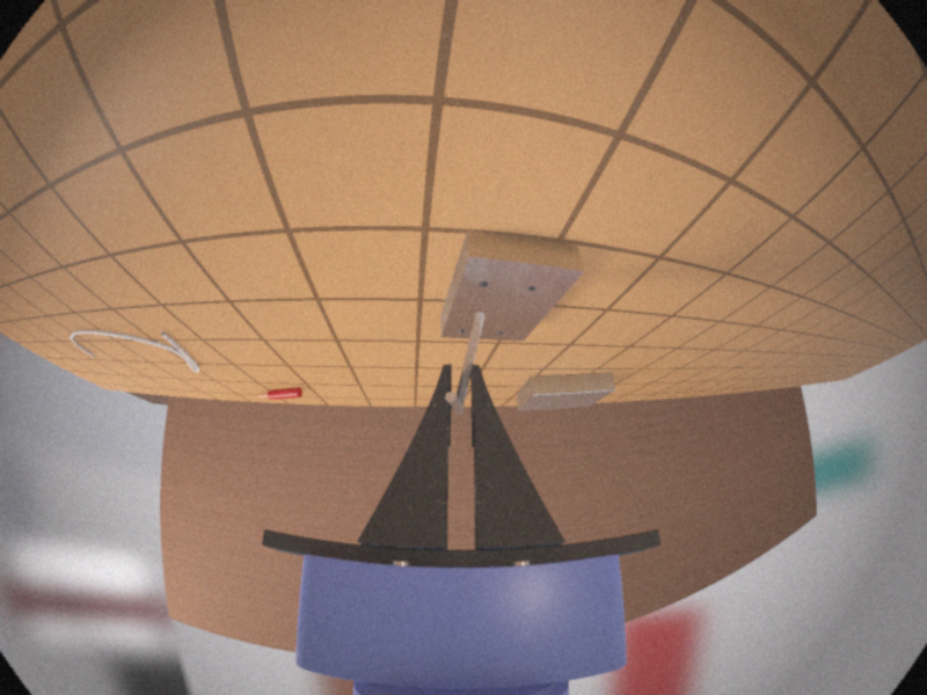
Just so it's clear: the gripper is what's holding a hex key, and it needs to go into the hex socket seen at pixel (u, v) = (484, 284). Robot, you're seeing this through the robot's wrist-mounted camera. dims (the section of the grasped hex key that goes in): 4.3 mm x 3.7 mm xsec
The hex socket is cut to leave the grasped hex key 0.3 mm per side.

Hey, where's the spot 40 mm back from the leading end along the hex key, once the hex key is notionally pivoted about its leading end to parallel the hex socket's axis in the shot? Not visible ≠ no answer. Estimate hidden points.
(485, 403)
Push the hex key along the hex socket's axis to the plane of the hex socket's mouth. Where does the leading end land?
(479, 297)
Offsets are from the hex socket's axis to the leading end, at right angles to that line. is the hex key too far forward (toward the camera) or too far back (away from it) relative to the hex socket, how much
too far back, 10.7 mm
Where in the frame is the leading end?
(480, 314)
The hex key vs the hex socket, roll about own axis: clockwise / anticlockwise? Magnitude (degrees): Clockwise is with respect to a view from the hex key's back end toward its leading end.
Hard to tell from this view: somewhere between 1° anticlockwise and 51° anticlockwise. I'd look again from closer, or from another side.
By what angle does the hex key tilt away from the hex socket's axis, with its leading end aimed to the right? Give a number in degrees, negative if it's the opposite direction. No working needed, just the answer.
15
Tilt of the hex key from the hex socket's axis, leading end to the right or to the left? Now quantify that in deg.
Right, 15°
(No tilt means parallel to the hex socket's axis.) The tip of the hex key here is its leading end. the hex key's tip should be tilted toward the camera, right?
yes
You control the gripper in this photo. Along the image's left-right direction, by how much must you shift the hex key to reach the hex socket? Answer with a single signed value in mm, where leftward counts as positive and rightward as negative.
-2.6 mm
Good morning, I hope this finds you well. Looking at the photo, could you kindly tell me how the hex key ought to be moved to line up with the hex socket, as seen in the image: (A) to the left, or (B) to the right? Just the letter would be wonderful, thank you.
B
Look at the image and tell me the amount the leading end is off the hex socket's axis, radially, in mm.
11.0 mm
